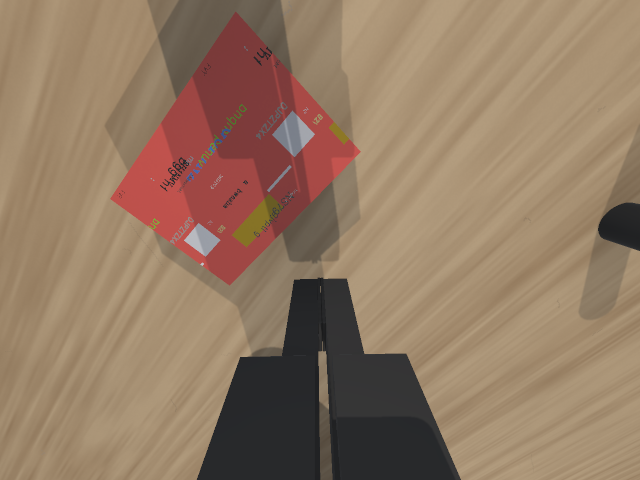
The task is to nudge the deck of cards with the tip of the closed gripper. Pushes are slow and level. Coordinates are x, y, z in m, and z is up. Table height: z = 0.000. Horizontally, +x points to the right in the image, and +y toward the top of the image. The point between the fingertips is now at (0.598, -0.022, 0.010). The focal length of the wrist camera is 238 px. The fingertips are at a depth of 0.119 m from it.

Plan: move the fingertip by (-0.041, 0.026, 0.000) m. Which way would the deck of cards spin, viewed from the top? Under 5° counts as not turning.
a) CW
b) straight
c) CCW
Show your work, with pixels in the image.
The push goes from (320, 289) to (231, 242).
In the image, it goes mostly left.
The center of mass is at (238, 173).
The push's line passes below the center of mass.
Pushing left, below the center of mass, turns it clockwise.
Answer: a

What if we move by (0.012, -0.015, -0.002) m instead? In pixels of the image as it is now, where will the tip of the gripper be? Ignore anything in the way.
(343, 311)

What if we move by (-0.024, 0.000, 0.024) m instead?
(262, 323)

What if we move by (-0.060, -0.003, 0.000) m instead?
(200, 295)
